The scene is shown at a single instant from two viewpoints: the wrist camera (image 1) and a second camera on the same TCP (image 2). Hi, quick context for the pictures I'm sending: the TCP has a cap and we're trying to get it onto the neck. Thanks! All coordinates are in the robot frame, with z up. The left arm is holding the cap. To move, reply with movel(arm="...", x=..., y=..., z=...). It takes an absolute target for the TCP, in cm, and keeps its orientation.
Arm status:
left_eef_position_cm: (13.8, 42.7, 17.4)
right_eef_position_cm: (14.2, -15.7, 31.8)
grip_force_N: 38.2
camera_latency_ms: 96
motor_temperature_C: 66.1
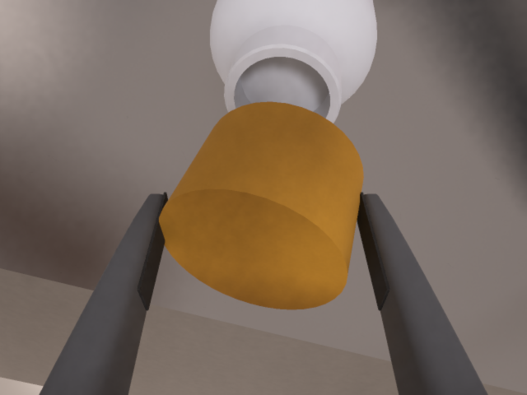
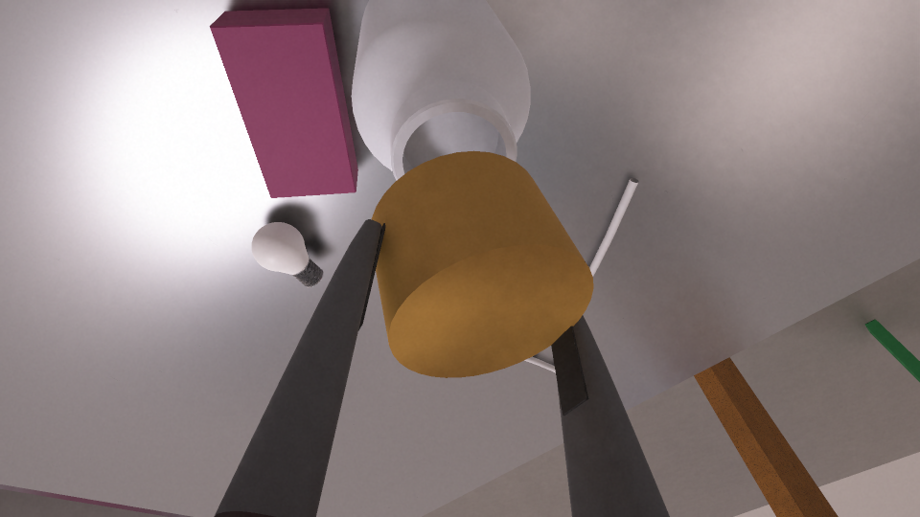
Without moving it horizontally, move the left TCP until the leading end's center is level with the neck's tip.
movel(arm="left", x=13.8, y=42.7, z=13.9)

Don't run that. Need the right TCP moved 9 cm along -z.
movel(arm="right", x=14.2, y=-15.7, z=22.8)
